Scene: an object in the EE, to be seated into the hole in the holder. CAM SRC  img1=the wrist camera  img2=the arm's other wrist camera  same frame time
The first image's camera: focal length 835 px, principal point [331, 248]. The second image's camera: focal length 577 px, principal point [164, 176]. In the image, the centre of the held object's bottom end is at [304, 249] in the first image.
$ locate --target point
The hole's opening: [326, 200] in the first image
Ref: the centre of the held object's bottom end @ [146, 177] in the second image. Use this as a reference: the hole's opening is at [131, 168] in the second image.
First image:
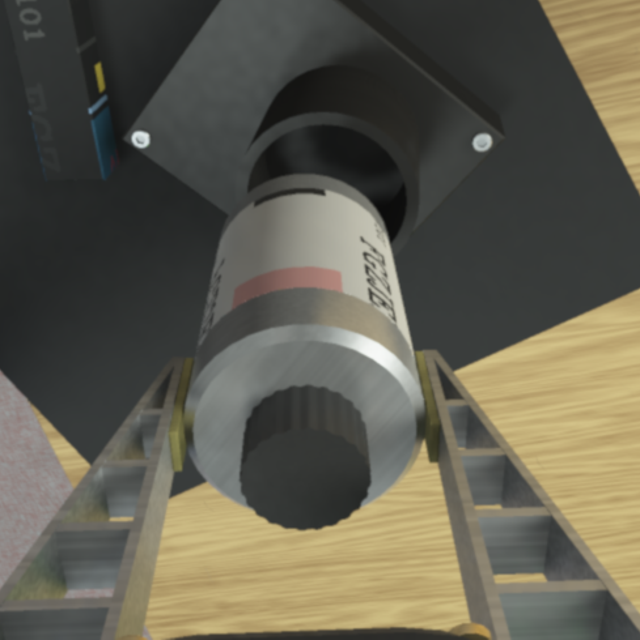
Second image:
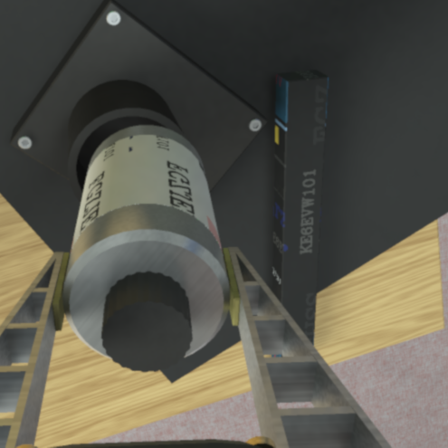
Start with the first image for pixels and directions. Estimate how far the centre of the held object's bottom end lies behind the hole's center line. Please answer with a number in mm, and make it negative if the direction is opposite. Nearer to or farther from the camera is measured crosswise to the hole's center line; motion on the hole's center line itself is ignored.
5.3
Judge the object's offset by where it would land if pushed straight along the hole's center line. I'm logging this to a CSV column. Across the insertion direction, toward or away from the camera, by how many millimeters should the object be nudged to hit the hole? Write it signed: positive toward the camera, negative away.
5.3
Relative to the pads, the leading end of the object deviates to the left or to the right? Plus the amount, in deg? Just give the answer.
0 deg
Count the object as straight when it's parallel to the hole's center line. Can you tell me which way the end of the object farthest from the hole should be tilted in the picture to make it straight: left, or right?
Left
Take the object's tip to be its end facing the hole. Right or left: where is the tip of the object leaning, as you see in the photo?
left
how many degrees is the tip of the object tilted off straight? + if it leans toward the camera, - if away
-4°
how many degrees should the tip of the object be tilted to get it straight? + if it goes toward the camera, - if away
+4°
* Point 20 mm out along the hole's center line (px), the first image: [319, 232]
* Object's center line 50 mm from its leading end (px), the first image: [304, 354]
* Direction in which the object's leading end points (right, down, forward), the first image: [-0.03, -0.43, 0.90]
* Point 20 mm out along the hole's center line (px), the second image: [136, 188]
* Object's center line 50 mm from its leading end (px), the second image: [146, 250]
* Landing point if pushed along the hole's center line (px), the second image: [139, 157]
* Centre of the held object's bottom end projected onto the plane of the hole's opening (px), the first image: [313, 215]
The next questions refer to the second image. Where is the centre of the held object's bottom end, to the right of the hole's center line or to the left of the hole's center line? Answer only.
Right
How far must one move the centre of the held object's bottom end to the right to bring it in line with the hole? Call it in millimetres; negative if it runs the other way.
-4.7
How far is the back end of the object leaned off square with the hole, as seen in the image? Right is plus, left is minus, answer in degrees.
-7°
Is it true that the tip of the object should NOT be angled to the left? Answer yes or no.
no
